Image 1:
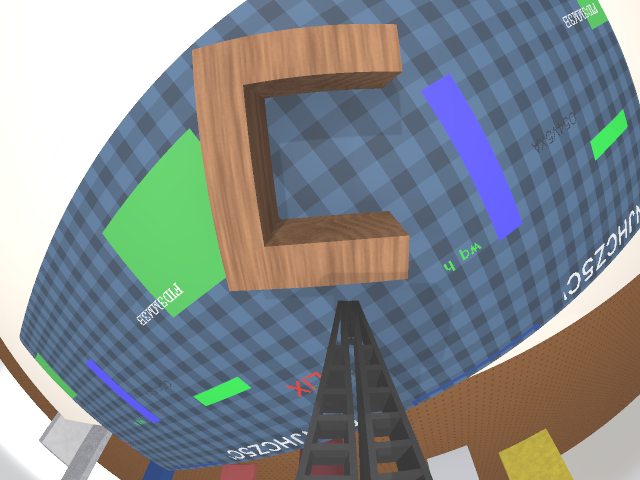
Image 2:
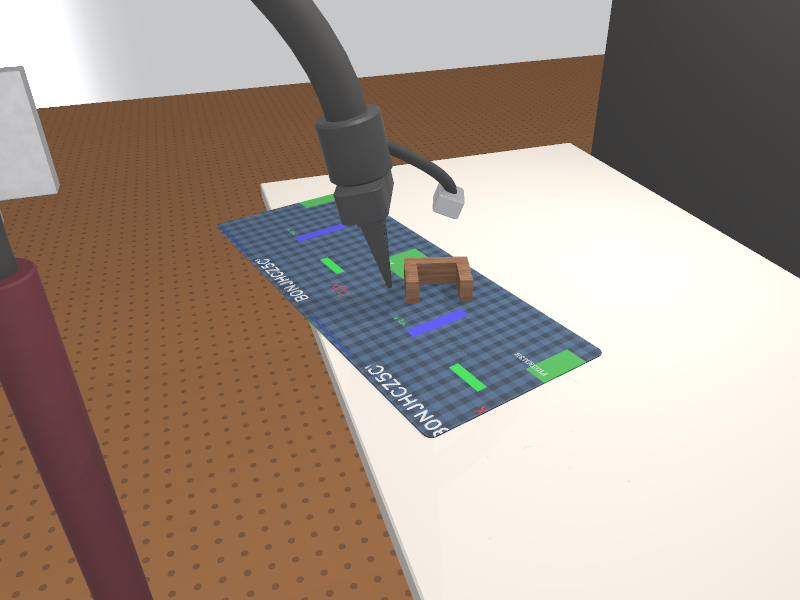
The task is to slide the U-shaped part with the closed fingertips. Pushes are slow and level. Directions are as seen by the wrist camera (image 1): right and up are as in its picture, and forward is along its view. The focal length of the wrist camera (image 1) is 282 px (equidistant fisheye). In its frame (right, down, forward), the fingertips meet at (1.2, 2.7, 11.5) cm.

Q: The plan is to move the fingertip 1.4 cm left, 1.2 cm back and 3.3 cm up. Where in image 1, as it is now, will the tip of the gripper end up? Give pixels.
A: (312, 223)

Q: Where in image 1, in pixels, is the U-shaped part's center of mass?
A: (287, 160)

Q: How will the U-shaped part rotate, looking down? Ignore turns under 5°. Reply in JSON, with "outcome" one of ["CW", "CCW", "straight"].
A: {"outcome": "straight"}

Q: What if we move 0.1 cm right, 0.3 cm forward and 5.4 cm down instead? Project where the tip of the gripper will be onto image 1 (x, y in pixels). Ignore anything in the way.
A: (345, 409)

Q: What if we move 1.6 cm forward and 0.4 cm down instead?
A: (344, 305)

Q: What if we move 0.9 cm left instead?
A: (325, 304)

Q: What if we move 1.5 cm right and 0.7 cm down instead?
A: (382, 318)

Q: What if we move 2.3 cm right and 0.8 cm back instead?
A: (407, 307)
